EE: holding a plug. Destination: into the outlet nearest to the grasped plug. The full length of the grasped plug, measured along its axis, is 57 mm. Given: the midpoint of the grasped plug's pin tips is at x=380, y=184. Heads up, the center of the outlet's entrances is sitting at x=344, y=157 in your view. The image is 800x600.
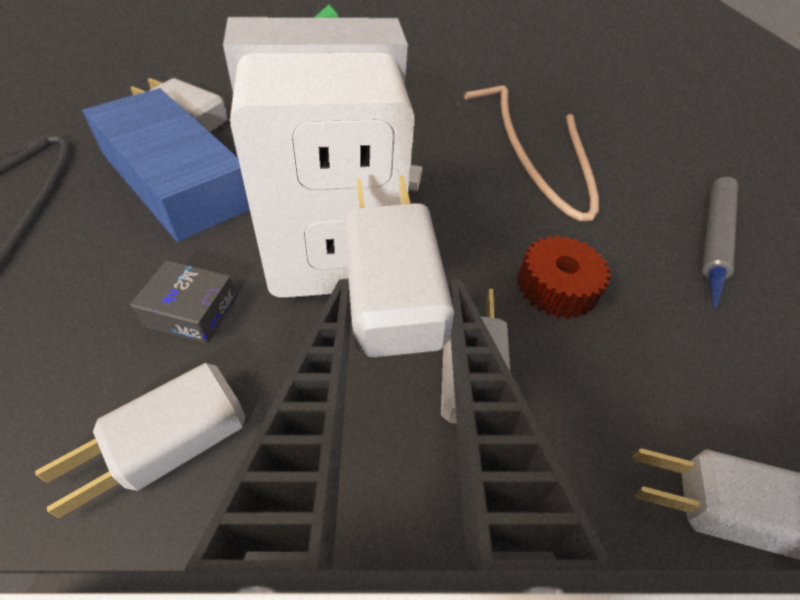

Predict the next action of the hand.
Twist the plug 3° clockwise, as seen from its back end. Move the plug 9.3 mm left and 3.6 mm toward the camera. Then slide it straight in.

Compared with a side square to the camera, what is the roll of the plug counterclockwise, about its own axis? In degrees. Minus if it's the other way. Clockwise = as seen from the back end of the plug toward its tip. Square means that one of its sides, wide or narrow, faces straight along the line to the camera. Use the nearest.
-6
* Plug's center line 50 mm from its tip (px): x=401, y=314
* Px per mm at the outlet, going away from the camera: 2.8
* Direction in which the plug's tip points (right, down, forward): [-0.12, -0.77, 0.63]
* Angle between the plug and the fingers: 7°
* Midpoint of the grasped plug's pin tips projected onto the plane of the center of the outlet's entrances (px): x=375, y=161
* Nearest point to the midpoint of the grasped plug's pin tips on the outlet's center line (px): x=348, y=180
